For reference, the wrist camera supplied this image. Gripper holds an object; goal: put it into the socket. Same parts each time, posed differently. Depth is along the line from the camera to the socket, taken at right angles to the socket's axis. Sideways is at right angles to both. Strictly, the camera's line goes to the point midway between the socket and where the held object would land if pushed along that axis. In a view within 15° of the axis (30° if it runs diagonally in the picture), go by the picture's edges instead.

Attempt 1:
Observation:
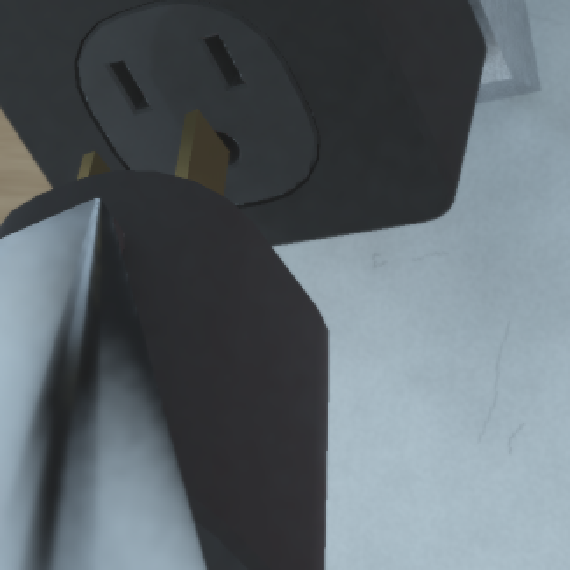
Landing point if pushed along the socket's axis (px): (213, 119)

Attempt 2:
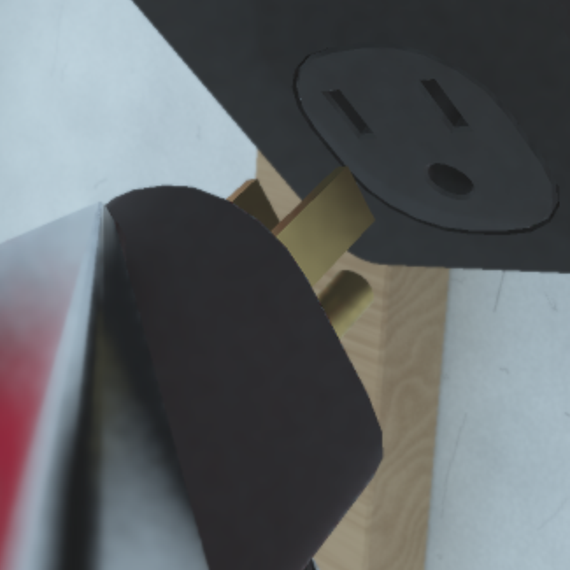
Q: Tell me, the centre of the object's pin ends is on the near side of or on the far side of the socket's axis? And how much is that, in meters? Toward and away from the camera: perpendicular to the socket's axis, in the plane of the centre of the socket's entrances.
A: Far side, 0.0040 m
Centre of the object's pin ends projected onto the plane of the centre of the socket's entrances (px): (385, 148)

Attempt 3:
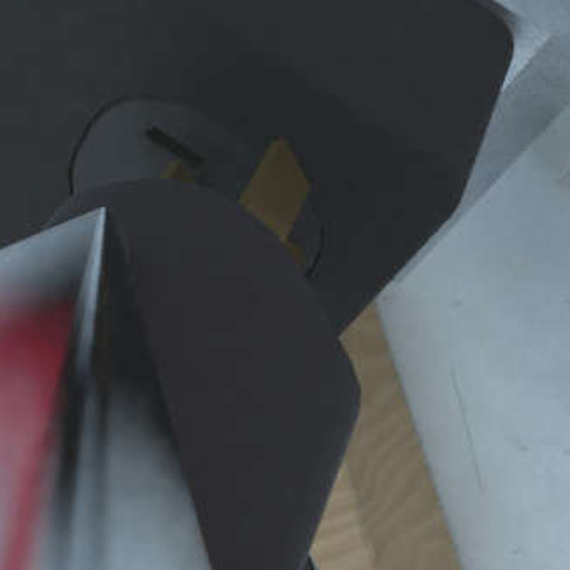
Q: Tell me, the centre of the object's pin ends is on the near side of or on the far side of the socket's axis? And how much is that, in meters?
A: Near side, 0.0062 m
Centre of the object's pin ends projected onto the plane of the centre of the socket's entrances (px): (262, 207)

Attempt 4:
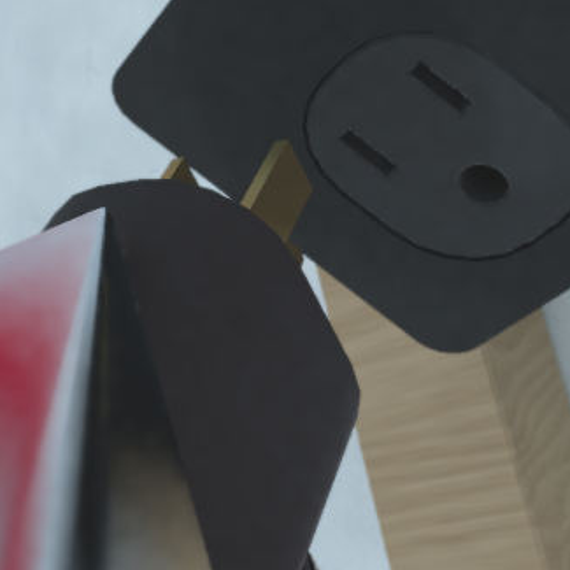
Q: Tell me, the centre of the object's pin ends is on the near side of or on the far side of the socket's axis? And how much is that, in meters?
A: Far side, 0.0075 m
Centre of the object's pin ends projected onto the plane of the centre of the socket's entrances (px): (296, 145)

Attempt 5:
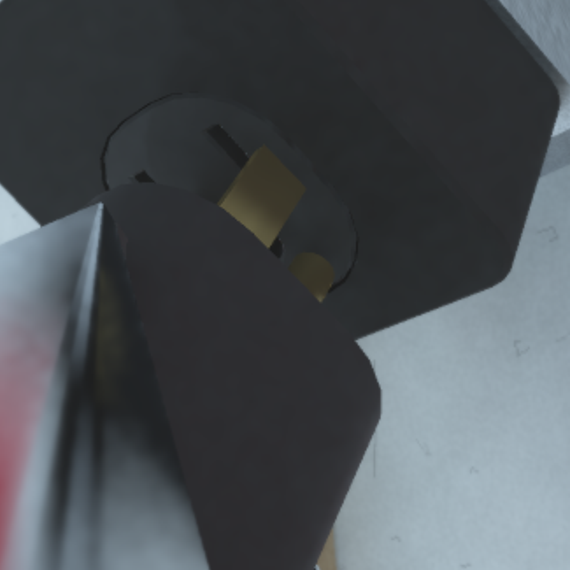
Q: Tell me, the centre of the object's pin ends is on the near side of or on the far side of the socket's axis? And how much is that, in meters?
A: Near side, 0.0028 m
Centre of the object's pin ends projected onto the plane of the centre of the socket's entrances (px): (281, 221)

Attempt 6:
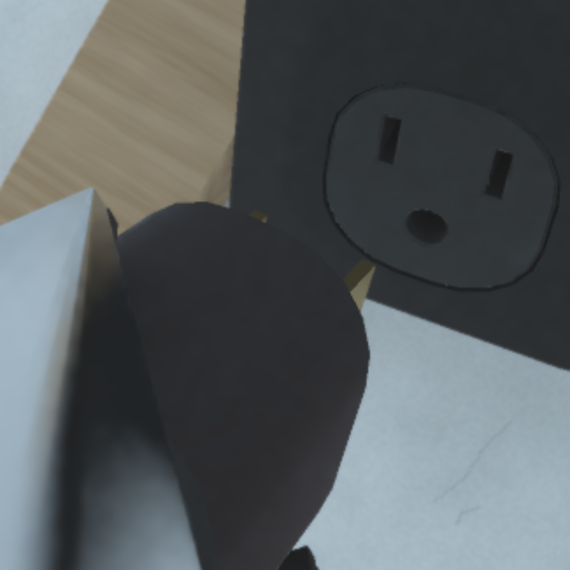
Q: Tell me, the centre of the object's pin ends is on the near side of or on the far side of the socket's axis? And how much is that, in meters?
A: Far side, 0.0053 m
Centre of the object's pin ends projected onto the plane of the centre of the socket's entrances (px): (355, 191)

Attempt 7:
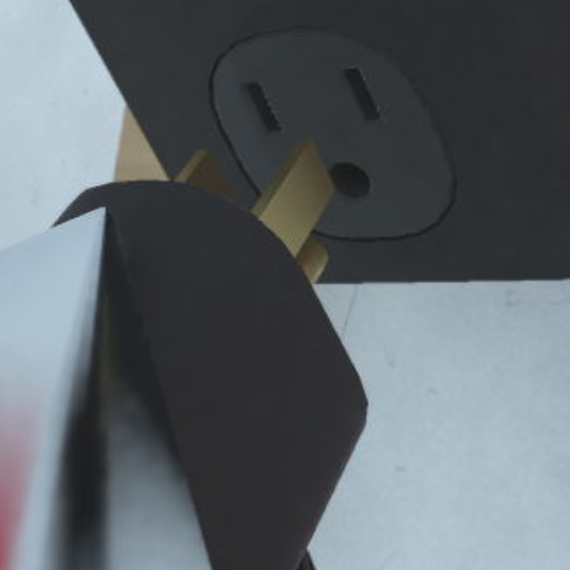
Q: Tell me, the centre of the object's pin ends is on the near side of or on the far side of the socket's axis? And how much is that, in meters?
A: 0.0000 m
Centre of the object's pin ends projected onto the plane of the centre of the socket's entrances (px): (327, 140)

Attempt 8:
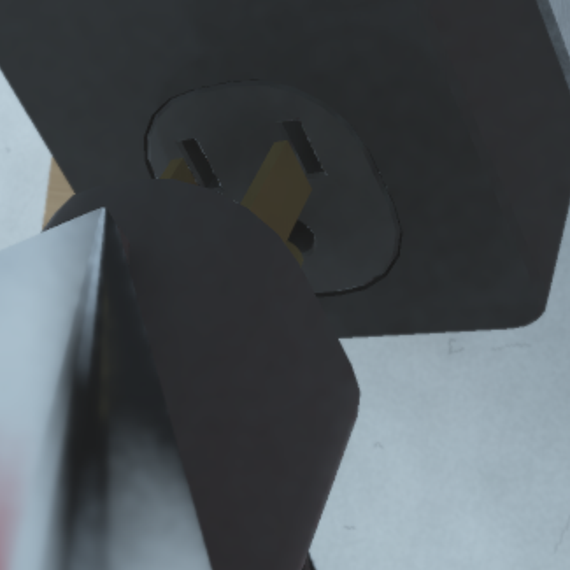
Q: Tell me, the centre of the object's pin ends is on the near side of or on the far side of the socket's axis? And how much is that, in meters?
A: 0.0000 m
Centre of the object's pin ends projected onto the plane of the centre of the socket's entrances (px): (268, 195)
